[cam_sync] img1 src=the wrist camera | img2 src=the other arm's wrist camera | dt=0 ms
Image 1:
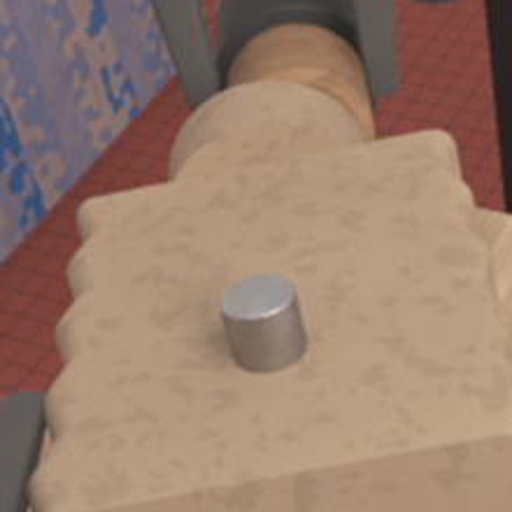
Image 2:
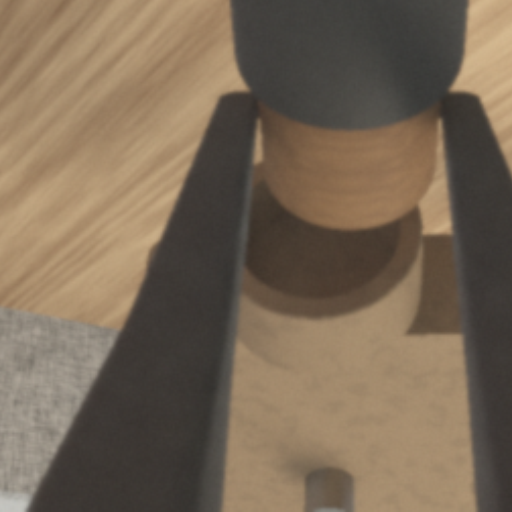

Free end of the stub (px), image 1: (299, 142)
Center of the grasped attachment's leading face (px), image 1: (270, 173)
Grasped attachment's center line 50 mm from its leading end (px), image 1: (281, 344)
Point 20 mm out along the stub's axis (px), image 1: (303, 195)
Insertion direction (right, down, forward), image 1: [-0.02, -0.49, 0.87]
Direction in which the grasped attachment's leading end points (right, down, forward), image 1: [-0.05, -0.50, 0.86]
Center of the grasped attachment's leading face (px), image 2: (317, 226)
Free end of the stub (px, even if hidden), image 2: (349, 167)
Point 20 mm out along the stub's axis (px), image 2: (349, 249)
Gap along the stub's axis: 12.4 mm
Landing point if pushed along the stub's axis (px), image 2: (316, 174)
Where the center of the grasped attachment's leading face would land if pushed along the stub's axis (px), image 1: (269, 141)
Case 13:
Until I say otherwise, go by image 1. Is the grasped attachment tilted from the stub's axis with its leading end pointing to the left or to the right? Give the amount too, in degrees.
Left, 1.3°
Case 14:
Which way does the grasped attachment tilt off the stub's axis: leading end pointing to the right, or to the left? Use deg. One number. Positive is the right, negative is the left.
-1.3
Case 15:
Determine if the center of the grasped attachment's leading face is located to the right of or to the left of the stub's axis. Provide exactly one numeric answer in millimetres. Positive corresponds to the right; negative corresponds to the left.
-5.1
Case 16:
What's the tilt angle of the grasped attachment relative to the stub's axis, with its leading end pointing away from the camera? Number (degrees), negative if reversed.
-0.9
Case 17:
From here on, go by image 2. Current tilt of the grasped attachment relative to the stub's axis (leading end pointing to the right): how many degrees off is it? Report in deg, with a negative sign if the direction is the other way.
-1.2
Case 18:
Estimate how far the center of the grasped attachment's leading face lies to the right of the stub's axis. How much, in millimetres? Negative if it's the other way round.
-5.0
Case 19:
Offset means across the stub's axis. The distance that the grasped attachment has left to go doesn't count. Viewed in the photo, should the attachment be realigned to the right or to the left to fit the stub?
Right
